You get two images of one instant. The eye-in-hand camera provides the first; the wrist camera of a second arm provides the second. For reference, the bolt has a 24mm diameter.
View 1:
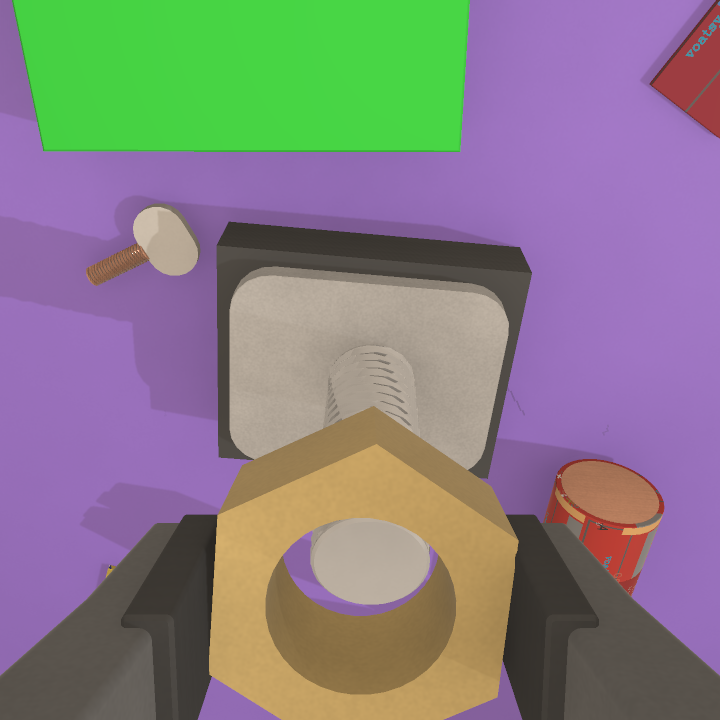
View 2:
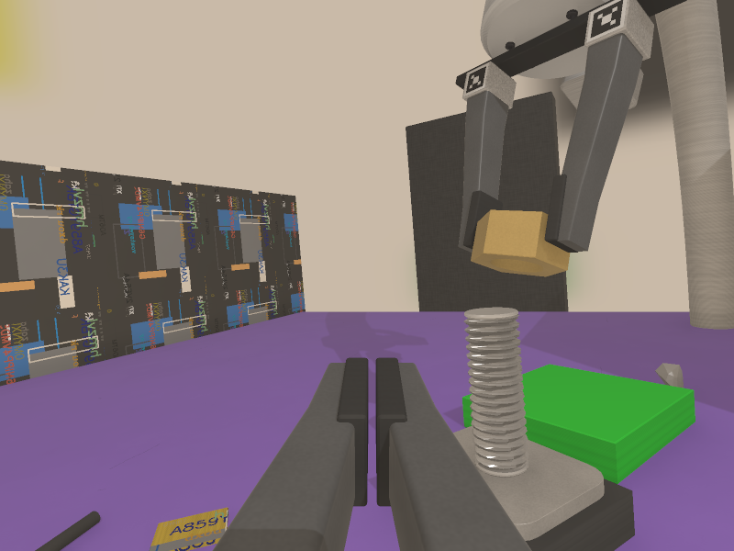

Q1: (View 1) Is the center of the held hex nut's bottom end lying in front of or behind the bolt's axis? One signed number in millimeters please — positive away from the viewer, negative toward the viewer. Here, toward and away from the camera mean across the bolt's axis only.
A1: -22.7

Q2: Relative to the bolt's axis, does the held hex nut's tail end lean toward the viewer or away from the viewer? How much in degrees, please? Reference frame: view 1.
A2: 19° toward

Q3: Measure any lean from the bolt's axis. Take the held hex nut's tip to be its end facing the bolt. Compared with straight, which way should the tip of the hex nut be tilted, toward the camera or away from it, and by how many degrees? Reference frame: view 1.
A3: Toward the camera, 19°
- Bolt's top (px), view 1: [370, 564]
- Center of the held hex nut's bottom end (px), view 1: [360, 542]
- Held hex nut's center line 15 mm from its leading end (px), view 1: [360, 588]
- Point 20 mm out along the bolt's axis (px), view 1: [369, 651]
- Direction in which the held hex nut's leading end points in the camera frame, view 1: [0.00, -0.18, 0.98]
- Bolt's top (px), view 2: [490, 310]
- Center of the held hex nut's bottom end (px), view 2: [516, 265]
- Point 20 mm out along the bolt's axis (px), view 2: [487, 265]
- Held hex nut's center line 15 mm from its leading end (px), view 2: [521, 235]
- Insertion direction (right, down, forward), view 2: [0.08, 1.00, 0.04]
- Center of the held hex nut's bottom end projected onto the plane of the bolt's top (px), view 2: [518, 303]
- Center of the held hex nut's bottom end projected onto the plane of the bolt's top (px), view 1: [362, 470]

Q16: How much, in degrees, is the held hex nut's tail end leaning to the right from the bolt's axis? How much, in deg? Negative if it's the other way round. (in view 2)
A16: +12

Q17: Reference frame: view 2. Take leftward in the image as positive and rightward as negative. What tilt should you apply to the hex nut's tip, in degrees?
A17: -12°
